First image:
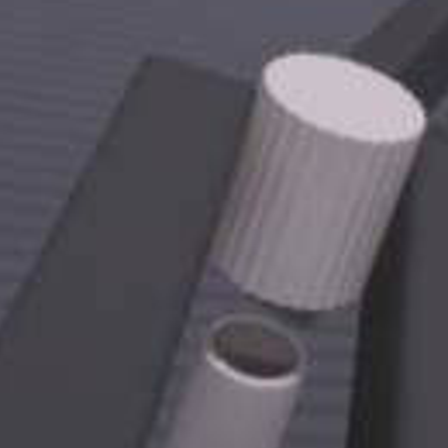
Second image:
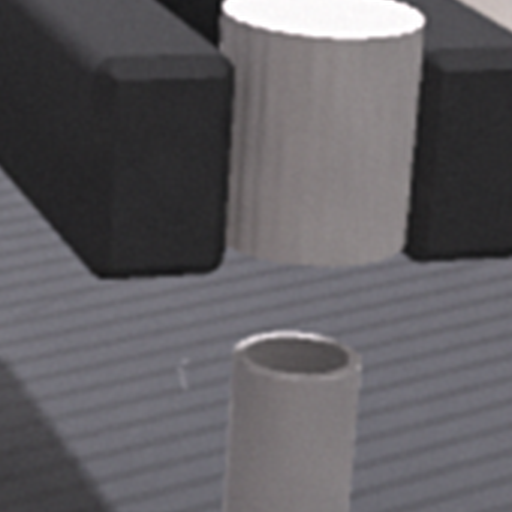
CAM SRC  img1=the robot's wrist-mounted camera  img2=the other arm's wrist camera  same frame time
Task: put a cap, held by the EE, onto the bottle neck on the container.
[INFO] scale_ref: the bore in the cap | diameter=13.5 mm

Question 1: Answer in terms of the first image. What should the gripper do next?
It's lined up and straight, so push it straight on.
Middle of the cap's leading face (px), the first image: (288, 257)
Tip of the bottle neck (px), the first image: (256, 348)
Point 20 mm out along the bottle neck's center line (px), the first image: (311, 193)
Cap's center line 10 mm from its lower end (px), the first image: (316, 178)
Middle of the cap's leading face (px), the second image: (307, 234)
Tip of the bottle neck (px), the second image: (297, 354)
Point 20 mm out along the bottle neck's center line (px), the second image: (313, 142)
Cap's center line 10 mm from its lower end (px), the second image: (315, 125)
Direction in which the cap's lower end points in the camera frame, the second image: [-0.07, 0.89, 0.45]
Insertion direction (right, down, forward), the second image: [-0.07, 0.89, 0.45]
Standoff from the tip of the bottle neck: 11.6 mm
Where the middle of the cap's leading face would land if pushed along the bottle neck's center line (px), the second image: (298, 356)
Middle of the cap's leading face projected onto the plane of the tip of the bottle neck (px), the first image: (257, 346)
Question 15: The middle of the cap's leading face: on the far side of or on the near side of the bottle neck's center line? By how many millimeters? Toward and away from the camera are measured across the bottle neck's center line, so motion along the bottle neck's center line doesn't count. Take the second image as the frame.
0.4 mm to the near side
